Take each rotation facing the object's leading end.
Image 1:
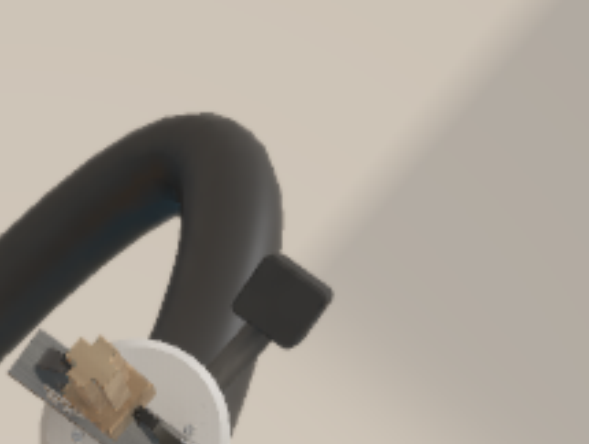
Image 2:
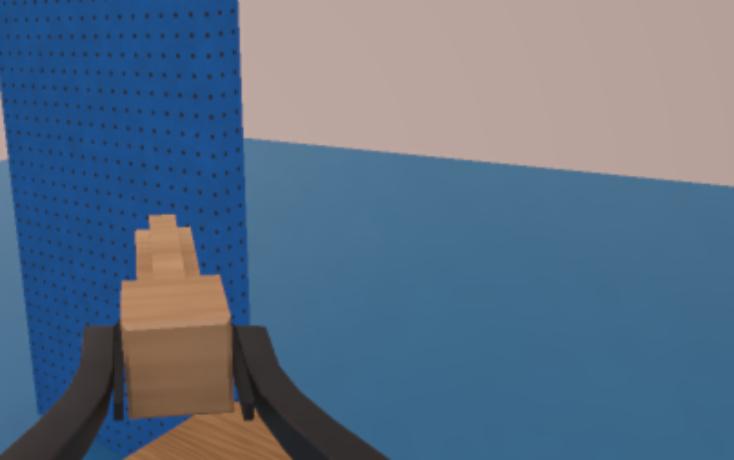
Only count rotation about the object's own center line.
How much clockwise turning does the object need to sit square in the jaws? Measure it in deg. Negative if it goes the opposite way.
-4
